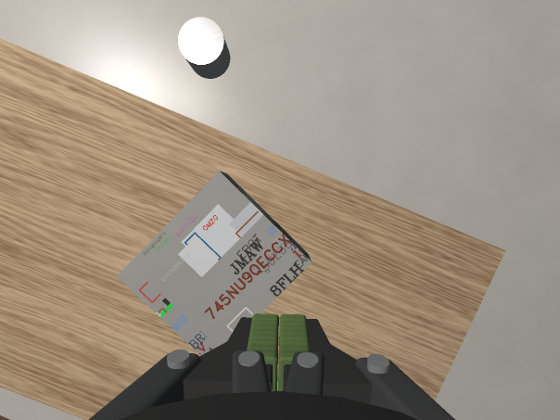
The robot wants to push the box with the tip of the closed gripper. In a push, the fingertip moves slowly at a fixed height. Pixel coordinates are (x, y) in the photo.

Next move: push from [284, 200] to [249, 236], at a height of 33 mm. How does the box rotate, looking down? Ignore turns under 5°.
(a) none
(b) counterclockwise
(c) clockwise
a
